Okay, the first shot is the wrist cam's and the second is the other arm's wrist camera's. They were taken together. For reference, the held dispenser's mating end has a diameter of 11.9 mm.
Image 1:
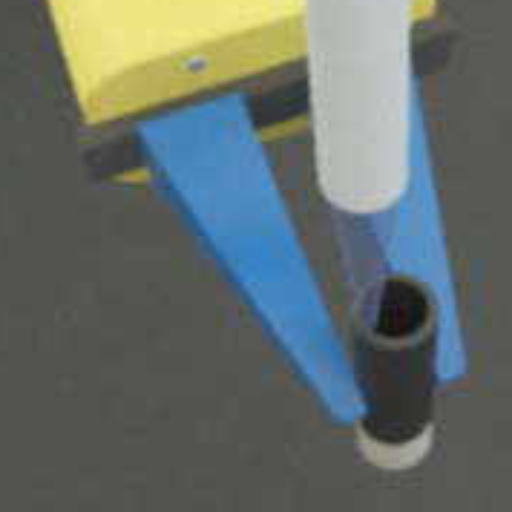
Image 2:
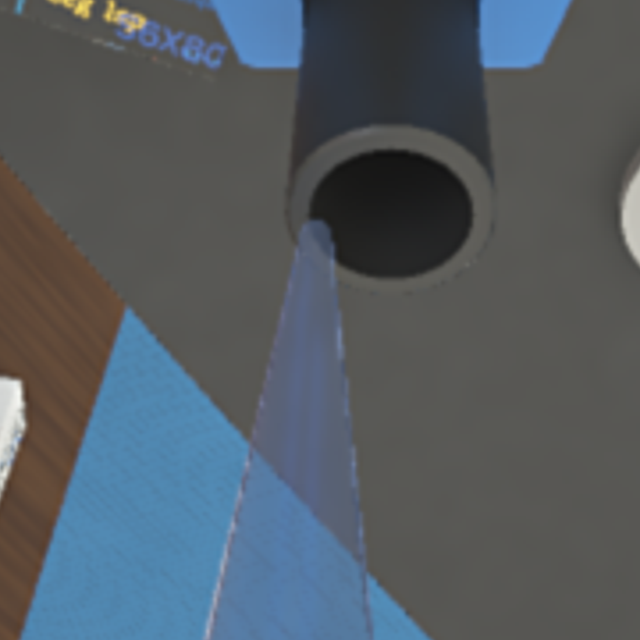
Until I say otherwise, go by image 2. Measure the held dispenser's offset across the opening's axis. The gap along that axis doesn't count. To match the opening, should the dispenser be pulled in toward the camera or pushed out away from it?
Pulled in
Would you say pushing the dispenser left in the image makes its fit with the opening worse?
Yes
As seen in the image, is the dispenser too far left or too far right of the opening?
Too far left
